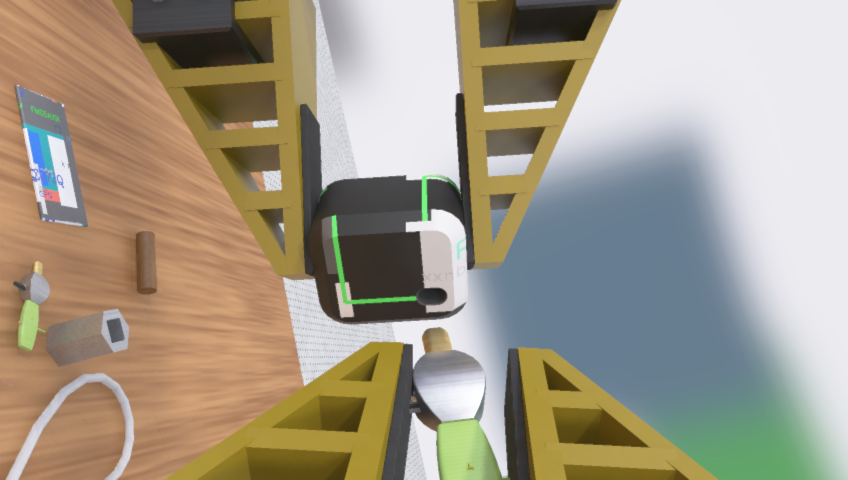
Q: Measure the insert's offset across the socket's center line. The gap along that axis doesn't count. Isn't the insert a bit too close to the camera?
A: No

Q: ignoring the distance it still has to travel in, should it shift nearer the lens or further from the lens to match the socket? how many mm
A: nearer the lens, 1.1 mm

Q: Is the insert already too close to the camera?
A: No

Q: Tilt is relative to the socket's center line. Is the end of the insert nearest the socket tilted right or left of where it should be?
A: left

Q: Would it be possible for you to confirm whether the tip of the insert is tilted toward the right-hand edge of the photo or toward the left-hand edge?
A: It is tilted toward the left-hand edge.

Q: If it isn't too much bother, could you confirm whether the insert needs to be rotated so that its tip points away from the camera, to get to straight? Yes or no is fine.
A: Yes

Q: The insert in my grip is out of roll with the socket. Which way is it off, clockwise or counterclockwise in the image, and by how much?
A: Clockwise, by 4°.

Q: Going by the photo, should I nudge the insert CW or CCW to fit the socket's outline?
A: Nudge it 4° CCW.
